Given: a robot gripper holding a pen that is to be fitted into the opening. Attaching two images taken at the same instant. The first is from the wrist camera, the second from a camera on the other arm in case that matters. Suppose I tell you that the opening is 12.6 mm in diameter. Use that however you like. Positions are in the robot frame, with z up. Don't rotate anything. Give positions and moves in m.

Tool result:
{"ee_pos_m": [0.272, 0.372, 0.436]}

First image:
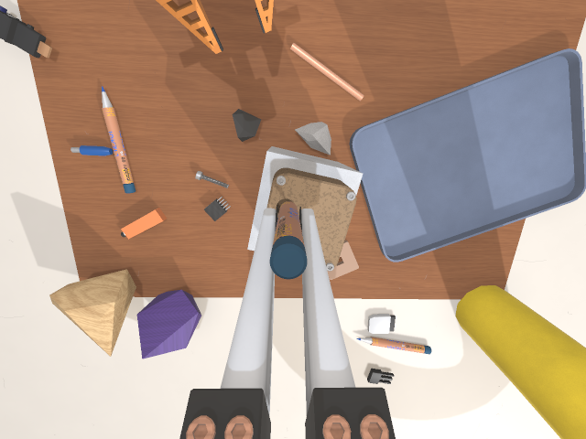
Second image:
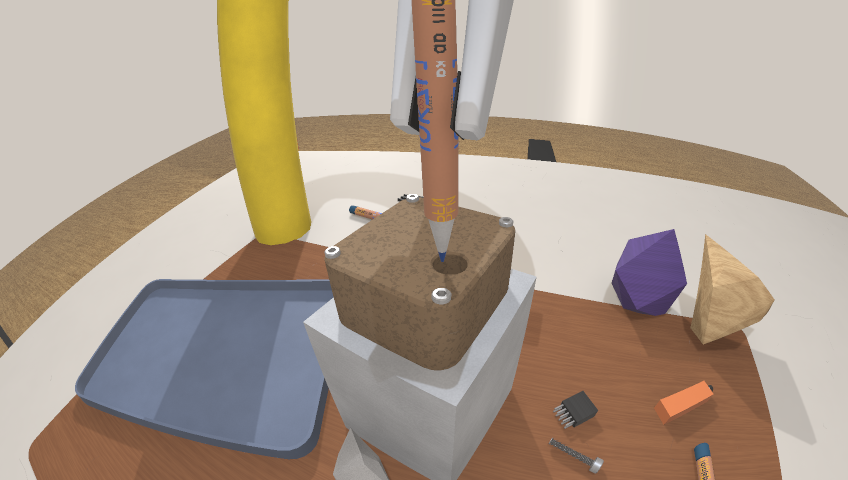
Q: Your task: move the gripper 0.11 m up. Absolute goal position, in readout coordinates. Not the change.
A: [0.272, 0.372, 0.546]
